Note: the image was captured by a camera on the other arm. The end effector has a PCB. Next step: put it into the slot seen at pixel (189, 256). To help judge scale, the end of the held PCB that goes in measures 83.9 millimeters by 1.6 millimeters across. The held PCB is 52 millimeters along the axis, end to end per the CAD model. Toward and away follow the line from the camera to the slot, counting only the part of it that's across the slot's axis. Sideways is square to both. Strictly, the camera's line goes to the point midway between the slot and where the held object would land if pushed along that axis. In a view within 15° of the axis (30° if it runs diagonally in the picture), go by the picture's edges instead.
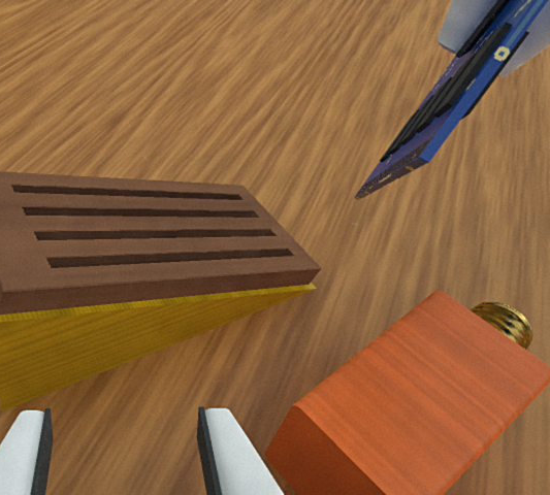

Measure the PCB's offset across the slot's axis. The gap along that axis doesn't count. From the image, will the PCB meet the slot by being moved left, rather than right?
Yes

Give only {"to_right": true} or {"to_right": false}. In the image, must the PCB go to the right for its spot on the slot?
{"to_right": false}

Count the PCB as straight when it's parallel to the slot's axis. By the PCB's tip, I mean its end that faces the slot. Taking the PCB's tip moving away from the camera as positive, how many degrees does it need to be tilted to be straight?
25°

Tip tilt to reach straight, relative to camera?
25° away from the camera.

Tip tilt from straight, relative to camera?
25° toward the camera.
